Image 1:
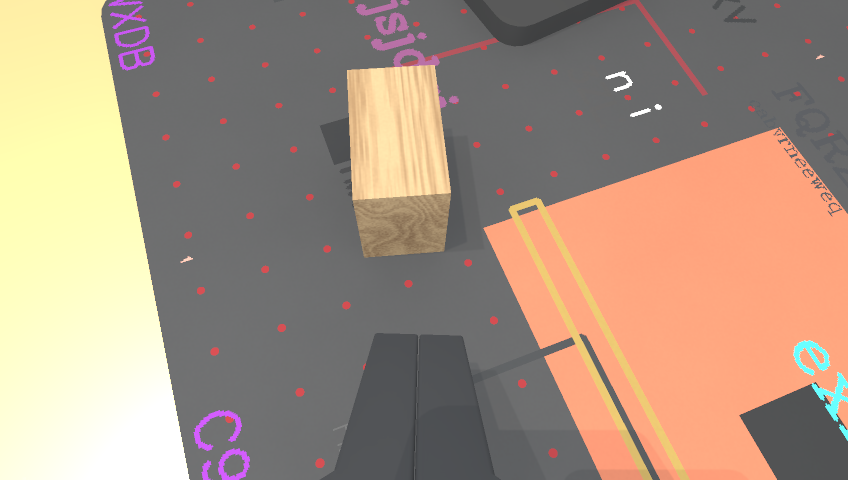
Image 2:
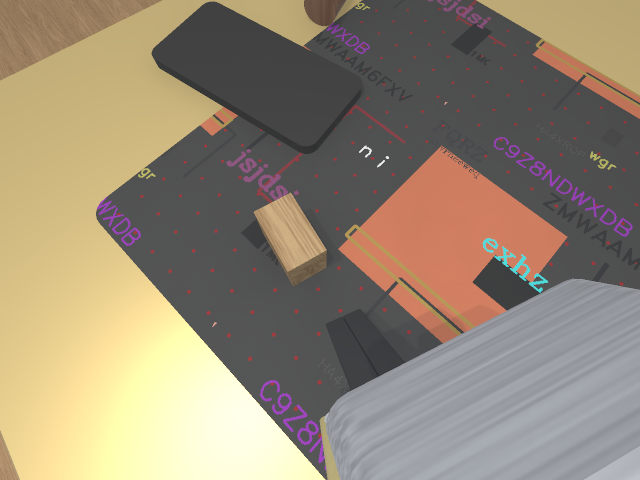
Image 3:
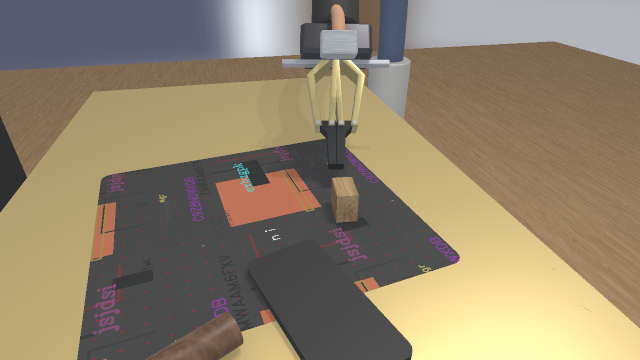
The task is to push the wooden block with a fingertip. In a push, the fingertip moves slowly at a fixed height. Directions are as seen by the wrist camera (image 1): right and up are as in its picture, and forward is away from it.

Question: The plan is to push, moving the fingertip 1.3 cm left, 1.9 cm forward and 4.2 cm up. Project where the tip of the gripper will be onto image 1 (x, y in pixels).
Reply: (362, 184)

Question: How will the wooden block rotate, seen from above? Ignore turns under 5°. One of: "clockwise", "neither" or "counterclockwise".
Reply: clockwise

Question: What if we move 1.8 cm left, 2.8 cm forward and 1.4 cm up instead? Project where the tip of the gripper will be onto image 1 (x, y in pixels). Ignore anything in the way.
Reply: (345, 300)

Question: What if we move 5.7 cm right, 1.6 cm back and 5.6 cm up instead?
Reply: (755, 80)

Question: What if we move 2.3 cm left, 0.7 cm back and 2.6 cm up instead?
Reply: (292, 257)
